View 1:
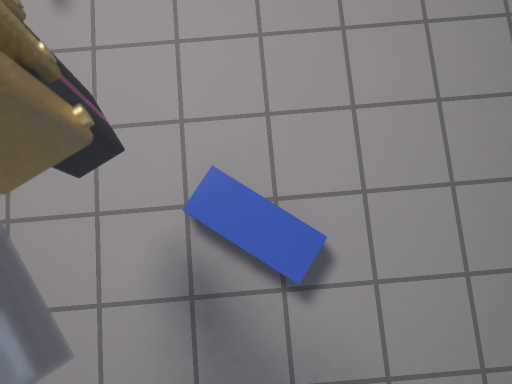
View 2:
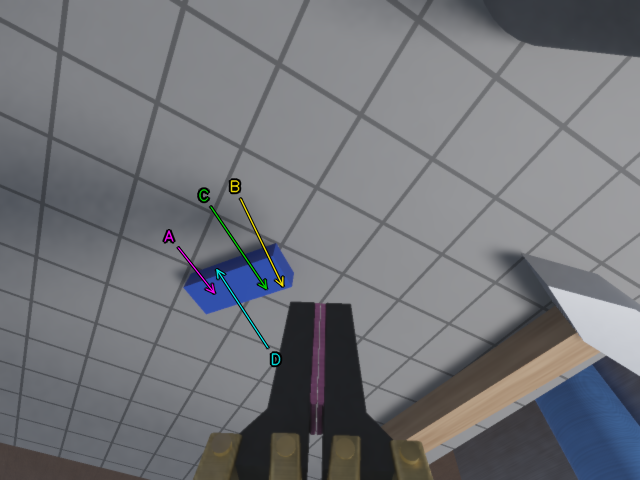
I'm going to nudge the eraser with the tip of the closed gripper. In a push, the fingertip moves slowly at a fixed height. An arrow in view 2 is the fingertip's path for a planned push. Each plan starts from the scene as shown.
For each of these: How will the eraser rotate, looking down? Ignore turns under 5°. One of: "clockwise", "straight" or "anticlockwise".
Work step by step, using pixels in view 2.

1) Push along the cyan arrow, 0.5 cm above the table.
Center of mass: (239, 280)
Path: (267, 347) to (217, 269)
Looking along the push, its line passes 0.9 cm left of the center of mass.
Pushing on the left turns it clockwise.
Answer: clockwise

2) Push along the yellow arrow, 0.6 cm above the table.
Center of mass: (239, 280)
Path: (240, 198) to (282, 285)
Looking along the push, its line passes 2.2 cm left of the center of mass.
Pushing on the left turns it clockwise.
Answer: clockwise

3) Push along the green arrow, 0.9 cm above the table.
Center of mass: (239, 280)
Path: (210, 206) to (266, 288)
Looking along the push, its line passes 1.2 cm left of the center of mass.
Pushing on the left turns it clockwise.
Answer: clockwise
